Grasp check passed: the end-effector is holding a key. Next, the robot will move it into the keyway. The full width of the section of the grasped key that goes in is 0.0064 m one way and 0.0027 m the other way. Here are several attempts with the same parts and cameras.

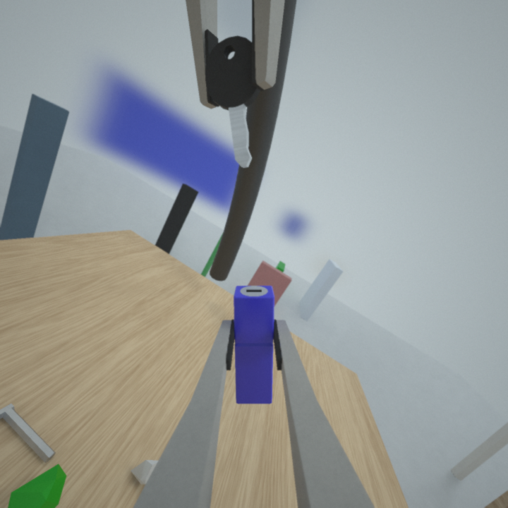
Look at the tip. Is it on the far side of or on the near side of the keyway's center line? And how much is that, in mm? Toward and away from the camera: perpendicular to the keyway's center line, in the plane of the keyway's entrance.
Far side, 0.3 mm
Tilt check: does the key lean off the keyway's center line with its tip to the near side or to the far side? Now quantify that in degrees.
0 deg
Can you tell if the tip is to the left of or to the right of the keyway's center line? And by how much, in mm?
Left, 3.6 mm
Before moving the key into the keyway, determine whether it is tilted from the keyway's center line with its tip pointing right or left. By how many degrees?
Right, 7 deg

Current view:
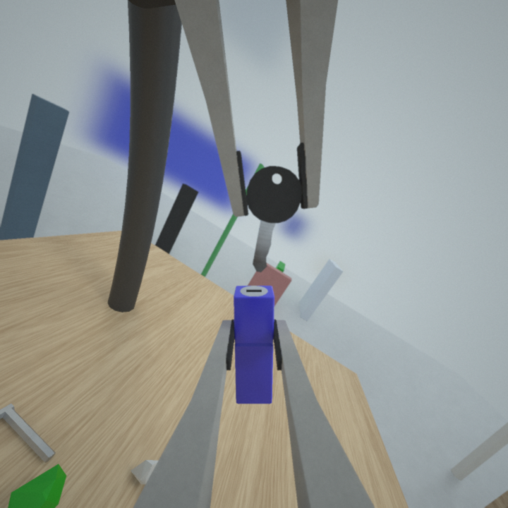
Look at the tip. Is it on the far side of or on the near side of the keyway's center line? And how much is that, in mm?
Near side, 3.0 mm
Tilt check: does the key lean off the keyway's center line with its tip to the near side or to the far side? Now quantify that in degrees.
Far side, 1 deg
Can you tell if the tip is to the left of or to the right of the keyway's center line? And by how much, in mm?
Right, 2.0 mm
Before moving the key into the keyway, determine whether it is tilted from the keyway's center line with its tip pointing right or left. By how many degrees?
Left, 10 deg

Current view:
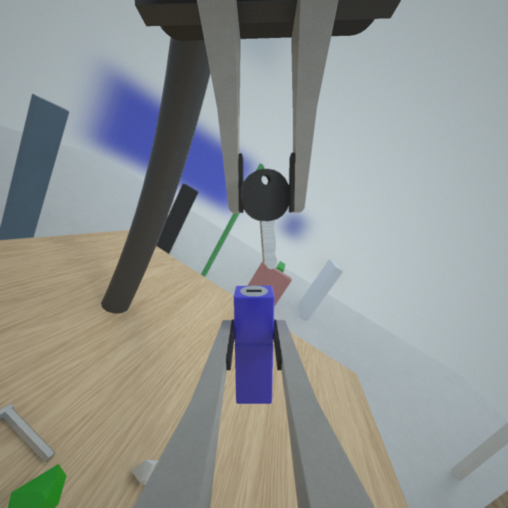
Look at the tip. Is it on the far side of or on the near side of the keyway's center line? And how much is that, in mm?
Far side, 2.4 mm
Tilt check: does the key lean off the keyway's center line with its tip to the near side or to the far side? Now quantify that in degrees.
Near side, 2 deg
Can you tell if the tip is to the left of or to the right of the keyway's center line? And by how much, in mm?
Right, 7.5 mm
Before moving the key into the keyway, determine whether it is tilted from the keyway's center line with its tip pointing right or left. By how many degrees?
Right, 5 deg

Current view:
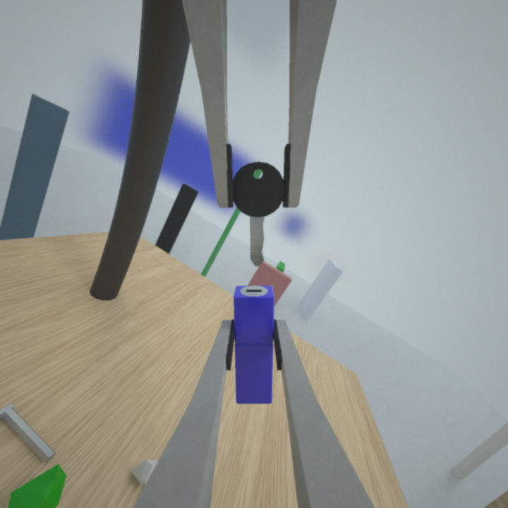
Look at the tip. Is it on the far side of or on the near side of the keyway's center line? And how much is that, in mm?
0.0 mm
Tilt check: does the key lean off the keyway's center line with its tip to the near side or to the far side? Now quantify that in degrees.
0 deg
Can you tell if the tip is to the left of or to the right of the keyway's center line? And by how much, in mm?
Right, 1.7 mm
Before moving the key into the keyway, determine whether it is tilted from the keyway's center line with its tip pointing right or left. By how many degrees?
0 deg

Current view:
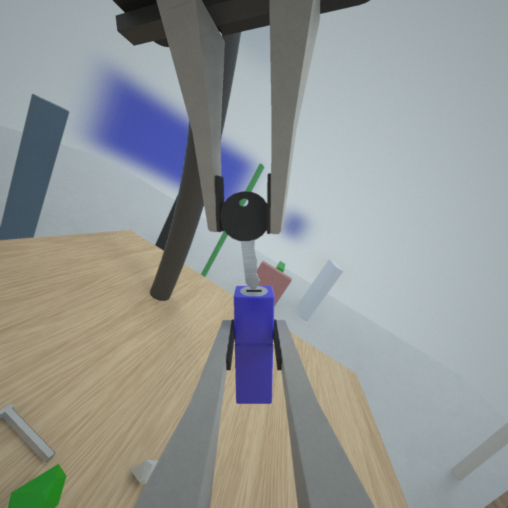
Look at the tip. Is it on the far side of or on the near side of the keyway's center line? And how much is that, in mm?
Near side, 1.8 mm
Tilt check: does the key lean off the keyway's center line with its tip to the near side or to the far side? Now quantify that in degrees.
Near side, 11 deg
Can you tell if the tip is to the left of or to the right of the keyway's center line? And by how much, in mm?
Left, 0.1 mm
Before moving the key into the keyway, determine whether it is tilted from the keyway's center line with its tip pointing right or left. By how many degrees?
Right, 7 deg

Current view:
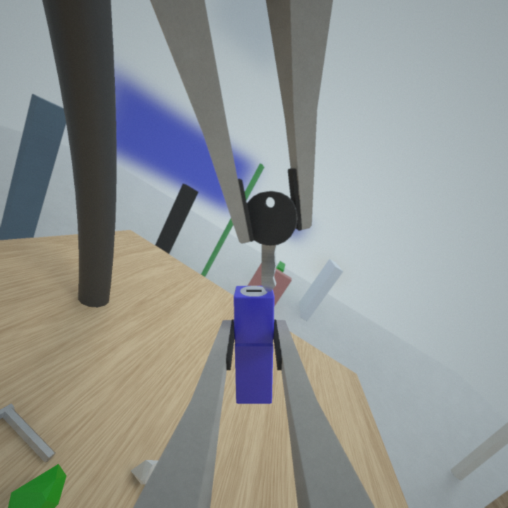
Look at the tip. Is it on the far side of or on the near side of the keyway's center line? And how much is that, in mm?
Near side, 1.4 mm
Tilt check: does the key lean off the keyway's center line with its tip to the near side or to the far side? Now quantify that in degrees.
Far side, 4 deg
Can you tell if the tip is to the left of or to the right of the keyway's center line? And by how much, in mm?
Right, 6.8 mm
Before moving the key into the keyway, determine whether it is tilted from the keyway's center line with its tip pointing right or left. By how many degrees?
0 deg

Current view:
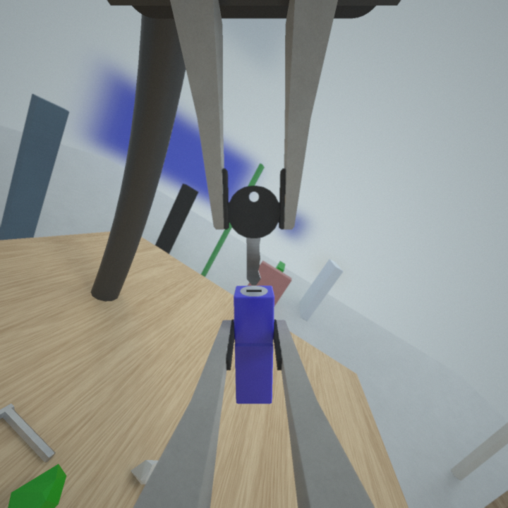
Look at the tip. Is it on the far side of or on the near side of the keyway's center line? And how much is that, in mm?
0.0 mm
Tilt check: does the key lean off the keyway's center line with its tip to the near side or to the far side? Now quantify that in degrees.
0 deg
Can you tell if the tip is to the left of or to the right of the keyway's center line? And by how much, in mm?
0.0 mm
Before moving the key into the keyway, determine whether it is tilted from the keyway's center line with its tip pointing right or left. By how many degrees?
0 deg

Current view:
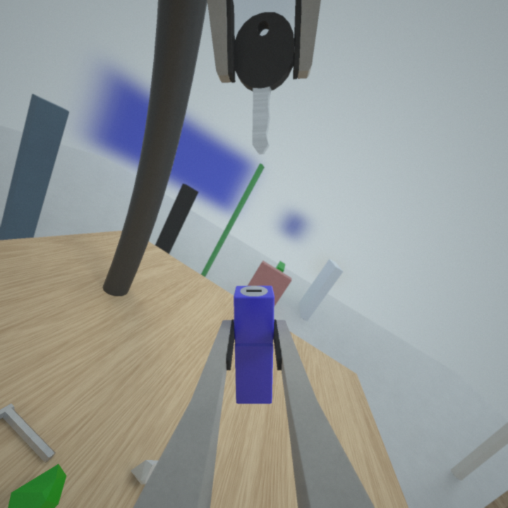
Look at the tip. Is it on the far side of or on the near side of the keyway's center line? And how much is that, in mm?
Near side, 2.3 mm
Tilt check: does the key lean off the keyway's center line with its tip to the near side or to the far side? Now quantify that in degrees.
Far side, 1 deg
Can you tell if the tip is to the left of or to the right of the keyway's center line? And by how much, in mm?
Right, 2.7 mm
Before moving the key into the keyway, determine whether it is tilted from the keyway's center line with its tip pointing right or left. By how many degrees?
Left, 1 deg
